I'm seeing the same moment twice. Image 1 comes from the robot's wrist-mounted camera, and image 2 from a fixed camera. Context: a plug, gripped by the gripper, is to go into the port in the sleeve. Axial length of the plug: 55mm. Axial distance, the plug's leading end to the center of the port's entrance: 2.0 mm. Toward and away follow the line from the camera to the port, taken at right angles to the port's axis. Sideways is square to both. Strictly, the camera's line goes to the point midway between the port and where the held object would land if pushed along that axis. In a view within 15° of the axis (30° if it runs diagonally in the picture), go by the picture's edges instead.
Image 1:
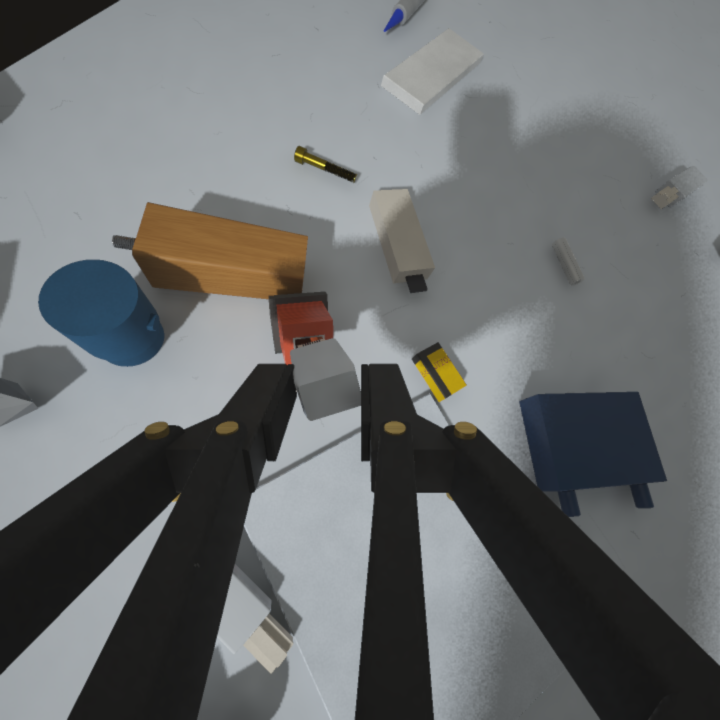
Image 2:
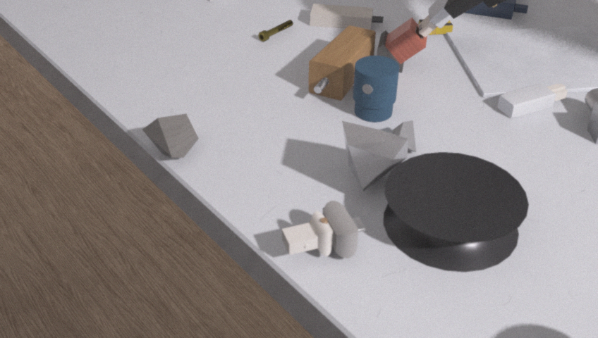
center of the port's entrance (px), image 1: (309, 345)
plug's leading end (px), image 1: (313, 349)
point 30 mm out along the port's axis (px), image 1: (322, 380)
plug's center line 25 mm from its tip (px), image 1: (319, 366)
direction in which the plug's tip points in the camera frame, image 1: [-0.22, -0.28, 0.93]
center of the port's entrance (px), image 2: (418, 32)
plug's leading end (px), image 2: (421, 31)
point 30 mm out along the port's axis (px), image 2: (449, 11)
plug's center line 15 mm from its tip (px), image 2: (434, 18)
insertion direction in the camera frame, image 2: [-0.72, 0.45, 0.53]
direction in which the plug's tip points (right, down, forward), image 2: [-0.55, 0.54, 0.63]
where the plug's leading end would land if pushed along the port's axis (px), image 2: (419, 32)
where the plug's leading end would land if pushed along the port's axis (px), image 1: (312, 347)
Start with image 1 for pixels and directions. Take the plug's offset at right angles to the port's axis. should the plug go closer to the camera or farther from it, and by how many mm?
closer to the camera, 1 mm
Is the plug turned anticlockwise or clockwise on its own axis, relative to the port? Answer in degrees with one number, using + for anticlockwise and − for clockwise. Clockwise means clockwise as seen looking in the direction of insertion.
11
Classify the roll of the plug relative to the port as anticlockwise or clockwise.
anticlockwise
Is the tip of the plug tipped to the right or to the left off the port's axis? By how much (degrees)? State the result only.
0°
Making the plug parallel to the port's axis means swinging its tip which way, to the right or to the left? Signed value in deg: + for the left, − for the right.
0
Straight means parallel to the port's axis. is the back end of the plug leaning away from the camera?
no
